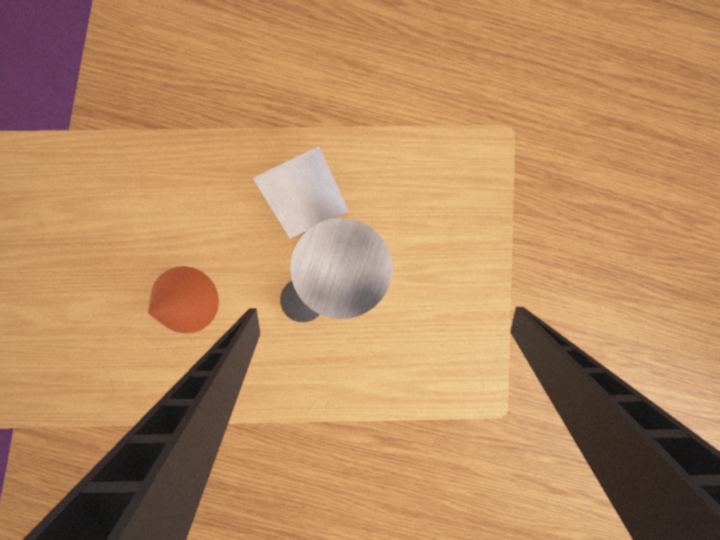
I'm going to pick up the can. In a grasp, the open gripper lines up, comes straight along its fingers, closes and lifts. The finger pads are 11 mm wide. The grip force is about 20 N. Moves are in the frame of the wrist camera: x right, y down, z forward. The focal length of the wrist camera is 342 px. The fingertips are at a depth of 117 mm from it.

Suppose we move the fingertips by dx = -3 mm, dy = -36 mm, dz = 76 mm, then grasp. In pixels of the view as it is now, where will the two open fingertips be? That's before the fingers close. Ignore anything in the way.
(293, 237) and (447, 236)

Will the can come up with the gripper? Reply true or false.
true
